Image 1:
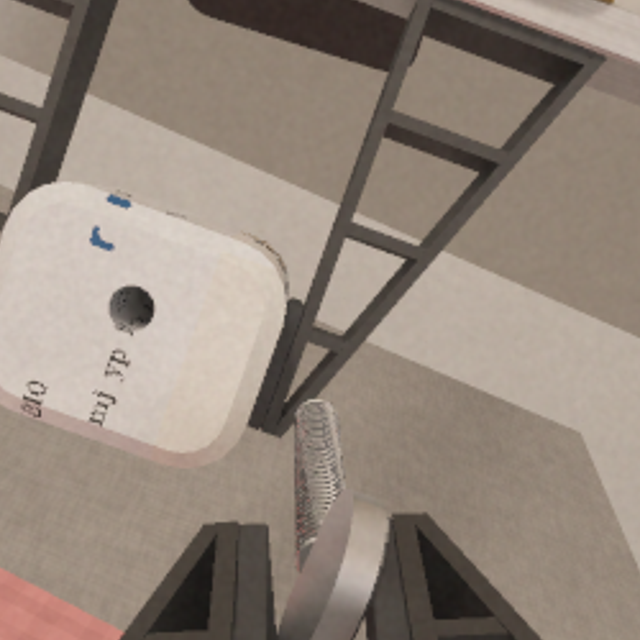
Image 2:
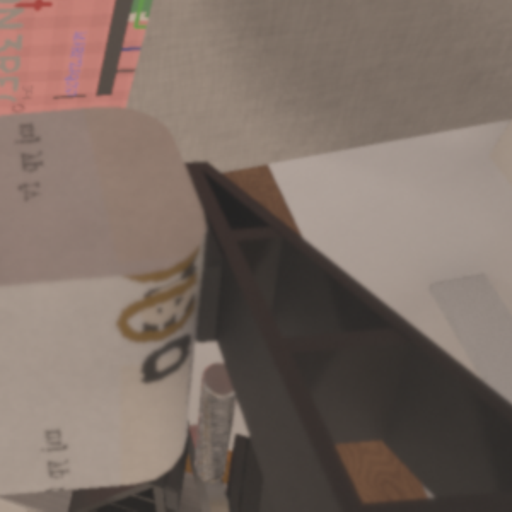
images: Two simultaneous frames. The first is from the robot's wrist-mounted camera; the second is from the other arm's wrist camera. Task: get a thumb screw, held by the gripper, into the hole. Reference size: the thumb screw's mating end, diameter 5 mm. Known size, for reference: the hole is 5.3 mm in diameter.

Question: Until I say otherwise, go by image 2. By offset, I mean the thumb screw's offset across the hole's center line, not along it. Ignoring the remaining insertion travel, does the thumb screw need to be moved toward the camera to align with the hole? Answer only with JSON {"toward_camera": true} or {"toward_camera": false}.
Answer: {"toward_camera": true}

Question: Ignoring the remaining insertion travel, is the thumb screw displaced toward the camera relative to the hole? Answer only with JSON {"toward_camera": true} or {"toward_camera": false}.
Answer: {"toward_camera": false}

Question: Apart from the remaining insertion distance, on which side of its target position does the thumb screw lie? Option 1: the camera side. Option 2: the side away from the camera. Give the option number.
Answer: 2

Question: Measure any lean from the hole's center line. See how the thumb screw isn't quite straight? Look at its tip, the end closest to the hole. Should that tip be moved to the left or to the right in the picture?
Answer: Right

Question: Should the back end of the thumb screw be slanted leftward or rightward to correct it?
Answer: It should be slanted leftward.

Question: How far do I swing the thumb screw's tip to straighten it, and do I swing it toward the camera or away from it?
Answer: 10.9°, away from the camera

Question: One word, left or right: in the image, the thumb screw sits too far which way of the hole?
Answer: right

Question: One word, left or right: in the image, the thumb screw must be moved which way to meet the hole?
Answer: left

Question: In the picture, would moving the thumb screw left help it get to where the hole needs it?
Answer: Yes
